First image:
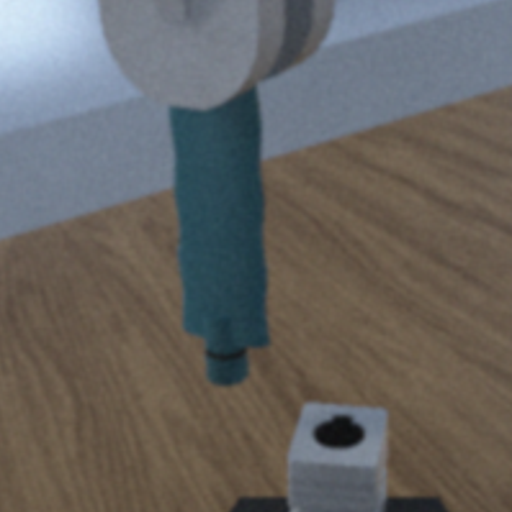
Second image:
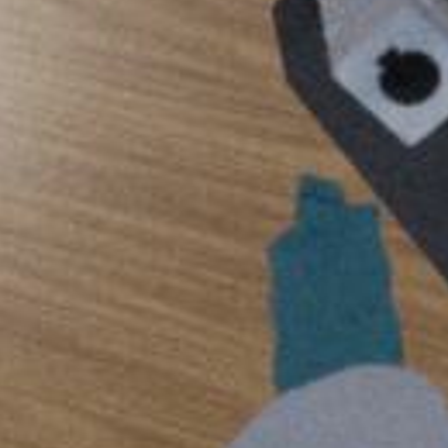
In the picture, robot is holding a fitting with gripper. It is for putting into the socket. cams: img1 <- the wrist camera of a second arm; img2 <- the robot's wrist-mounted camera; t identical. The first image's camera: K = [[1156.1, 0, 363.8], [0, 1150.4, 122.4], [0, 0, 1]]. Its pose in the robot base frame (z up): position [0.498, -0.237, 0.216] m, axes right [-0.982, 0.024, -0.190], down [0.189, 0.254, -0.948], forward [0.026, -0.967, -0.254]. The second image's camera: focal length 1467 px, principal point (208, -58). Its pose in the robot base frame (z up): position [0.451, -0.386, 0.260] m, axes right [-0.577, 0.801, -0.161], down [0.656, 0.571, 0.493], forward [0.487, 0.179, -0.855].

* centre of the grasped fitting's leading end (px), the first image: (227, 375)
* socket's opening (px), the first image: (339, 433)
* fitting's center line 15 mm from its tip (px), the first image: (220, 240)
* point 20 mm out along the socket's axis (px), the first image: (339, 257)
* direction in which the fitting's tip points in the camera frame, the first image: [0.01, 0.95, 0.31]
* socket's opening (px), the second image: (409, 78)
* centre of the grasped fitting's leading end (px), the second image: (319, 199)
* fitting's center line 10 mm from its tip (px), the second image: (327, 271)
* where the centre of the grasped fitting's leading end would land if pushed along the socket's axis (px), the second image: (313, 161)
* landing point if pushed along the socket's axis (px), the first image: (229, 425)

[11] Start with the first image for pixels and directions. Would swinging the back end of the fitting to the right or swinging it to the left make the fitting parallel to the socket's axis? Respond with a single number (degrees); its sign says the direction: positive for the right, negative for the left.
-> 1

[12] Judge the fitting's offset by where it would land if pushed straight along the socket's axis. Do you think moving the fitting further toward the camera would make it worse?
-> No

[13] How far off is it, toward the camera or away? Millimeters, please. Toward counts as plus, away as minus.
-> -2 mm

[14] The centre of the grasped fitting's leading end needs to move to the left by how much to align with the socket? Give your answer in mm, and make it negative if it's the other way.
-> -11

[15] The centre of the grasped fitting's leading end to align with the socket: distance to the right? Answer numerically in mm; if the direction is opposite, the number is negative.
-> 11

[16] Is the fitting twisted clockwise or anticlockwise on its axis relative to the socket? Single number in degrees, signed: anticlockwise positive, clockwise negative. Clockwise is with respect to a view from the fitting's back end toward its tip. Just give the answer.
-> -17

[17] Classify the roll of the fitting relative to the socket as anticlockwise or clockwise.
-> clockwise

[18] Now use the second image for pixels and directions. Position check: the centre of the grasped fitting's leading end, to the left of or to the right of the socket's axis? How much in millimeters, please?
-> 10 mm left

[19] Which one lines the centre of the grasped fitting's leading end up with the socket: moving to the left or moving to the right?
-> right
